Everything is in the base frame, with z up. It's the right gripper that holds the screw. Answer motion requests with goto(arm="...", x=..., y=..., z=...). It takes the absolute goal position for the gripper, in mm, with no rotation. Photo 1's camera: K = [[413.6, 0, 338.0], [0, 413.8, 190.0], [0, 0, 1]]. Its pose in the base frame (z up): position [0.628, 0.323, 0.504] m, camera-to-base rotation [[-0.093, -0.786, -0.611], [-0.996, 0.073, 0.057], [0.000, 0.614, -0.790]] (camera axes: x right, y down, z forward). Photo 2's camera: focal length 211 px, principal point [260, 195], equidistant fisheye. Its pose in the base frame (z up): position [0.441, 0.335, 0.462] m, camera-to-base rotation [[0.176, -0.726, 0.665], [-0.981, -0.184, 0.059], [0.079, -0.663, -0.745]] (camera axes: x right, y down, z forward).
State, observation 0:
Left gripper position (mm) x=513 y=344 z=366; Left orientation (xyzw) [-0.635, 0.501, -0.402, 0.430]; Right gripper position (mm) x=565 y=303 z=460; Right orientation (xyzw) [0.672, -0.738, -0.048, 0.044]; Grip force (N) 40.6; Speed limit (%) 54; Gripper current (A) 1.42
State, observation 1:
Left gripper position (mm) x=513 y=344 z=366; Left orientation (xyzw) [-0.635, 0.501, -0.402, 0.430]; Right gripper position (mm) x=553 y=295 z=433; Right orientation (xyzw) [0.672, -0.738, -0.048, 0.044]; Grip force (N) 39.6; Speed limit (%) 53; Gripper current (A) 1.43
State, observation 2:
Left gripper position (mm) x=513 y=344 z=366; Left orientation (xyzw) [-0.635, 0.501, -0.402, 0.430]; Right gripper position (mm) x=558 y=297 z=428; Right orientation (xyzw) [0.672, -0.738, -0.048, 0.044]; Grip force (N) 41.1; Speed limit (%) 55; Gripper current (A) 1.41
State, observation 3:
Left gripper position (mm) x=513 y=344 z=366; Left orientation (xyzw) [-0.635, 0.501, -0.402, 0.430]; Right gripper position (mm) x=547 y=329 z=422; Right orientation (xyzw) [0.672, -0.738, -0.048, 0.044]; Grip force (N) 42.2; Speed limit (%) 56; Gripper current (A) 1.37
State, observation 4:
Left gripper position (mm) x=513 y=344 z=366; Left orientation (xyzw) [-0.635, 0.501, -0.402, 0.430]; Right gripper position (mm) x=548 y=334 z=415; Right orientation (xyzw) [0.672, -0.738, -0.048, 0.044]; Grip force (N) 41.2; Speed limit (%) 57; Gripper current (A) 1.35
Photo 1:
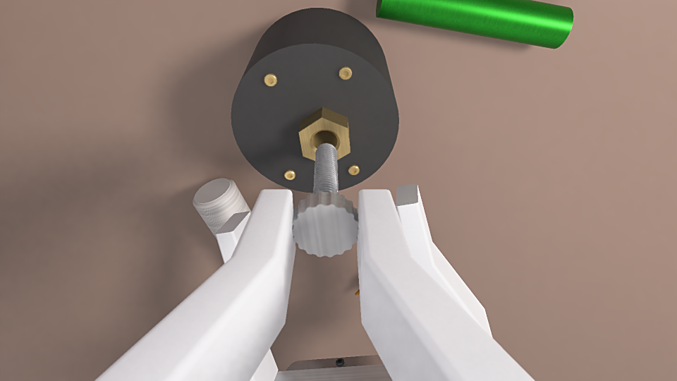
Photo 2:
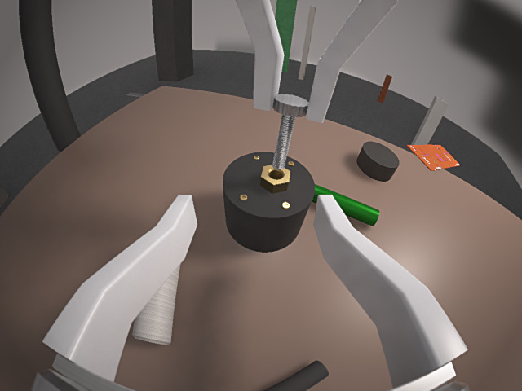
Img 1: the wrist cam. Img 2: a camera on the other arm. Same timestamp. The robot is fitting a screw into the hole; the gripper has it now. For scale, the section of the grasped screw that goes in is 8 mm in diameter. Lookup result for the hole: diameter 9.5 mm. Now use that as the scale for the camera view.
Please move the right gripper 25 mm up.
goto(arm="right", x=548, y=334, z=440)

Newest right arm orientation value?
[0.672, -0.738, -0.048, 0.044]
